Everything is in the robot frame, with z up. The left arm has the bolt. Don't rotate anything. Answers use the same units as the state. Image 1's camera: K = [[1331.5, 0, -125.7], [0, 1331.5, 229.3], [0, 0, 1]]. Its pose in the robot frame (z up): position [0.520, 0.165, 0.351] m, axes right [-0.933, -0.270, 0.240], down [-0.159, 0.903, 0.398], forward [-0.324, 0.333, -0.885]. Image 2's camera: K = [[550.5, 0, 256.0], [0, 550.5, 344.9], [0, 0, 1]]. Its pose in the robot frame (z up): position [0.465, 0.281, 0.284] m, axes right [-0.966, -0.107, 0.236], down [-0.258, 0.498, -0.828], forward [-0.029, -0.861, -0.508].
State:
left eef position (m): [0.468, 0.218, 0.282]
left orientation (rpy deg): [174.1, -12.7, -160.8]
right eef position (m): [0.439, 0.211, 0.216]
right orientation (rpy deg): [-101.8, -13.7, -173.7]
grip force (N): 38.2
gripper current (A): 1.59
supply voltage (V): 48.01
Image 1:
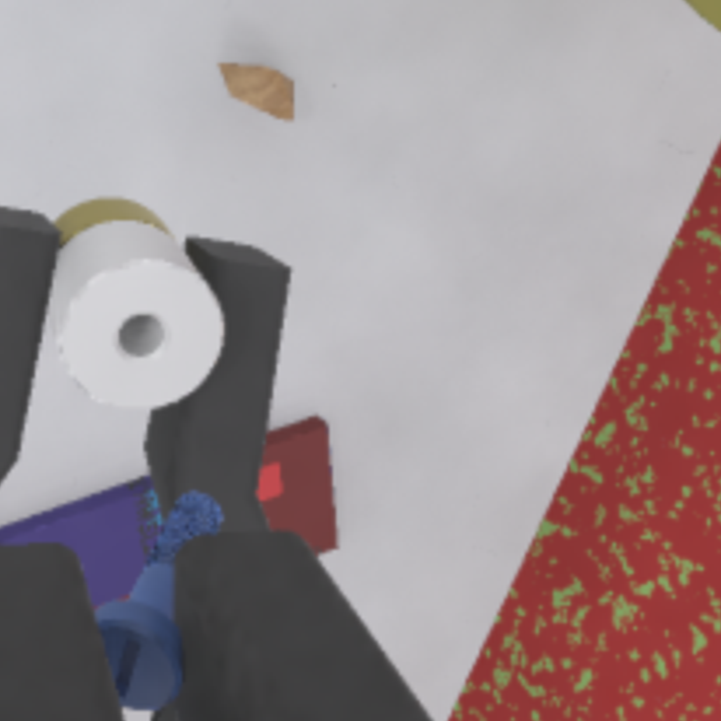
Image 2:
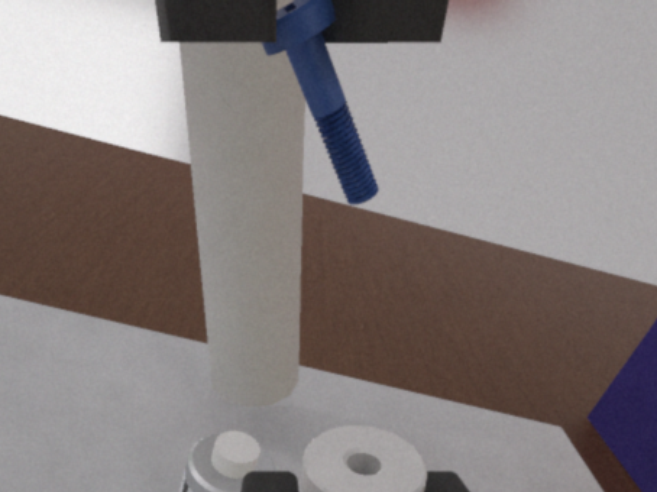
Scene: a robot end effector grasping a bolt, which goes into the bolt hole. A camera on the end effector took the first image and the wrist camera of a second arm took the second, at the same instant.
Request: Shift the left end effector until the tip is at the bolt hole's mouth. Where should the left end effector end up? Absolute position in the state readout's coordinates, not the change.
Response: [0.455, 0.219, 0.245]
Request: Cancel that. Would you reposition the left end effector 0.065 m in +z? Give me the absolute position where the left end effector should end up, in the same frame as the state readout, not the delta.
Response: [0.468, 0.218, 0.347]
